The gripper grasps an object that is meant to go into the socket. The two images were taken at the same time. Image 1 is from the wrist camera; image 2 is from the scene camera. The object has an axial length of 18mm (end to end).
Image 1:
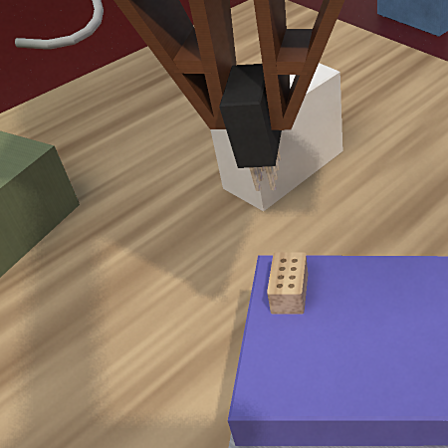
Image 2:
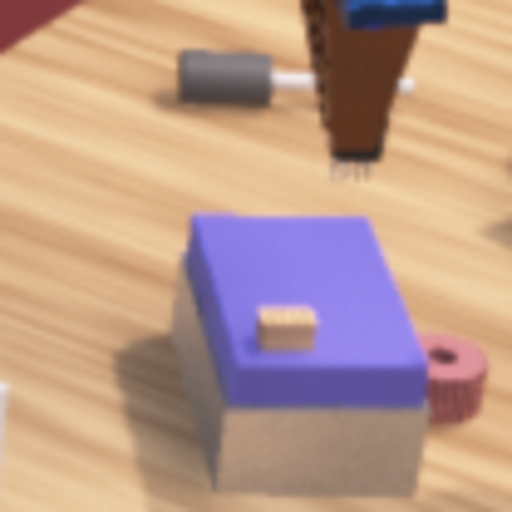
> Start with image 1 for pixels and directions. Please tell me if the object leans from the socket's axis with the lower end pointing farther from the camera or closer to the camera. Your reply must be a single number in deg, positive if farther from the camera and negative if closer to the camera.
+0.5
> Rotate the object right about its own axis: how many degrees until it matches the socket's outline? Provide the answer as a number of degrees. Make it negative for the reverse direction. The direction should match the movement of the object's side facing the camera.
+0.3
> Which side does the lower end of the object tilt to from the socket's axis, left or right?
right
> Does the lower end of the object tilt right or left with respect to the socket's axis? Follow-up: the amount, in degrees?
5.0 degrees right
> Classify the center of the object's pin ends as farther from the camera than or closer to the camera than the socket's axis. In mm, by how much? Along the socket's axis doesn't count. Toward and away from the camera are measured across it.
9.7 mm closer
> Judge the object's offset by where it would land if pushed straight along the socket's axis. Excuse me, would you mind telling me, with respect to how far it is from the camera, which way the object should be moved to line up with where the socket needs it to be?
Farther from the camera
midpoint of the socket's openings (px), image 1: (287, 272)
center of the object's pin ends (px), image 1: (268, 174)
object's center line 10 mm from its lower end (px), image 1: (256, 126)
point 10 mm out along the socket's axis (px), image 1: (282, 241)
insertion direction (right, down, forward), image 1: [-0.02, 0.71, 0.70]
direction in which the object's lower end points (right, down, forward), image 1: [0.07, 0.69, 0.72]
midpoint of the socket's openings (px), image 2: (288, 317)
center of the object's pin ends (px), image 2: (349, 177)
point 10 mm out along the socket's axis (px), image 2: (293, 279)
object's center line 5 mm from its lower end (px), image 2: (353, 158)
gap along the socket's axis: 36.1 mm
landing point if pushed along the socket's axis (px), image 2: (328, 315)
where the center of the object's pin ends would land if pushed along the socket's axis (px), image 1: (287, 306)
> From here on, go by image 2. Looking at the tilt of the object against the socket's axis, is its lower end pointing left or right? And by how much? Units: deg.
2.7 degrees left
